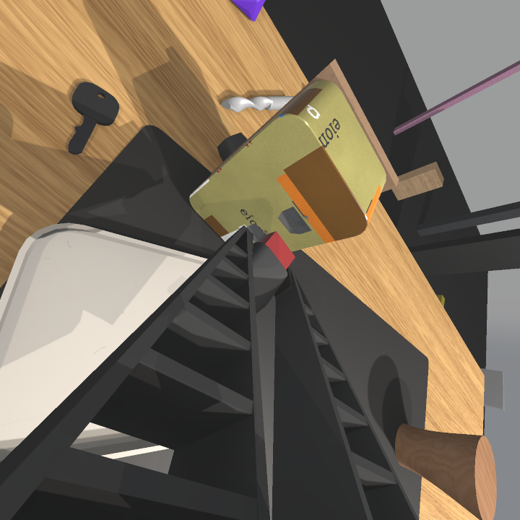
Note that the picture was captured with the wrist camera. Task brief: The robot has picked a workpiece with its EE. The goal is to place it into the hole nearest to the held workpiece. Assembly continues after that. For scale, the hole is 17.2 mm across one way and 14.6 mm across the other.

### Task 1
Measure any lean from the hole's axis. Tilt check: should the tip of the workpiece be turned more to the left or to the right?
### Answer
left

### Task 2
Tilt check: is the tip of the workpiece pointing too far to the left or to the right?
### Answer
right

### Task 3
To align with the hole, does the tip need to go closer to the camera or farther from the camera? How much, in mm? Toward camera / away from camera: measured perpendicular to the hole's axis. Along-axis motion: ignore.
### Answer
0.8 mm farther
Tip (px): [276, 246]
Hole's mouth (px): [293, 222]
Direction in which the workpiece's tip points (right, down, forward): [0.54, -0.66, 0.52]
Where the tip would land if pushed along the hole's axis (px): [293, 221]
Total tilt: 5°
